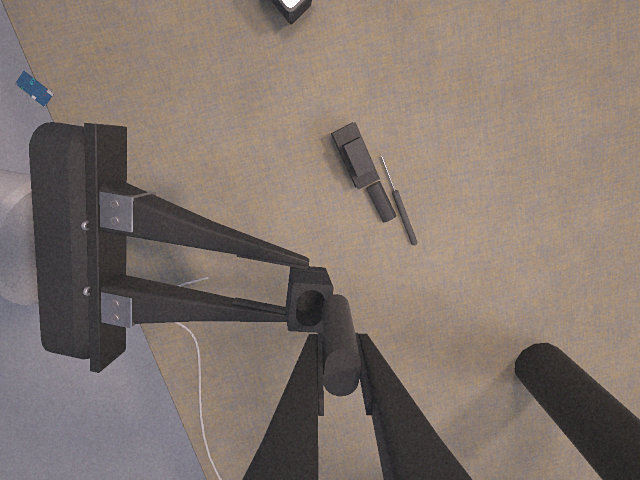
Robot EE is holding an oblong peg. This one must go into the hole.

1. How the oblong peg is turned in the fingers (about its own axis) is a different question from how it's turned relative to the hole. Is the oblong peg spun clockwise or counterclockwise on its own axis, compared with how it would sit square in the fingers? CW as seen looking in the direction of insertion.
Clockwise
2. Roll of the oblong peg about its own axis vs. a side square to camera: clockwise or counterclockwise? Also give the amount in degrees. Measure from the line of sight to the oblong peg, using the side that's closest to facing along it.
12.1 degrees clockwise
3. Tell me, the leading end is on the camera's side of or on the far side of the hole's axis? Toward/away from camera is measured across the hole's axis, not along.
Camera's side
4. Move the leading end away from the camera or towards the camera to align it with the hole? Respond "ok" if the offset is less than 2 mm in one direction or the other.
Away
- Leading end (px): [335, 312]
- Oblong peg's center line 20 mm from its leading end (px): [338, 338]
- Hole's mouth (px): [310, 308]
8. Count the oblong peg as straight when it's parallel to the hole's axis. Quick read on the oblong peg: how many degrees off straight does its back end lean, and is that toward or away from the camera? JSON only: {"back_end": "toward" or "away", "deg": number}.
{"back_end": "toward", "deg": 3.1}
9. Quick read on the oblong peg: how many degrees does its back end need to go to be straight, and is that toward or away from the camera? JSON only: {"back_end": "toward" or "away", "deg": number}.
{"back_end": "away", "deg": 3.1}
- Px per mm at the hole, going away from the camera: 2.0
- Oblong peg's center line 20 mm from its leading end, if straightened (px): [344, 339]
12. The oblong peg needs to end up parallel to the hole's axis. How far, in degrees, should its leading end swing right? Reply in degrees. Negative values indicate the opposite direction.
-6.1
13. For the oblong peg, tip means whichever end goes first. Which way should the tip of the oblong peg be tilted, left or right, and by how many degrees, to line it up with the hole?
Left, 6.1 degrees
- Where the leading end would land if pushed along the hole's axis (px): [329, 295]
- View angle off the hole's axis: 27.3 degrees
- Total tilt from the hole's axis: 6.9 degrees
